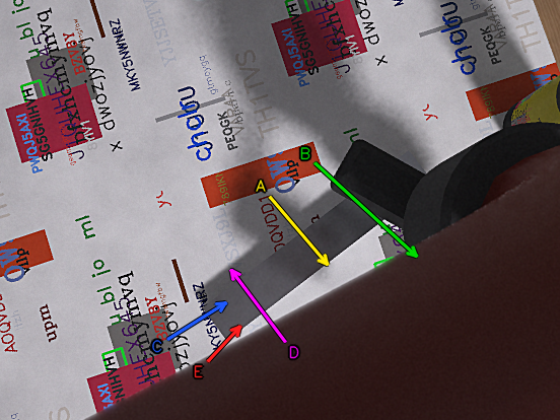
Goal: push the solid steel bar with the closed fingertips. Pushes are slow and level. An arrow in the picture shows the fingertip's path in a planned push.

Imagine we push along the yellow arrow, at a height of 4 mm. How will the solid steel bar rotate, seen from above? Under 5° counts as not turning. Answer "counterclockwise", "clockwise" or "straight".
counterclockwise
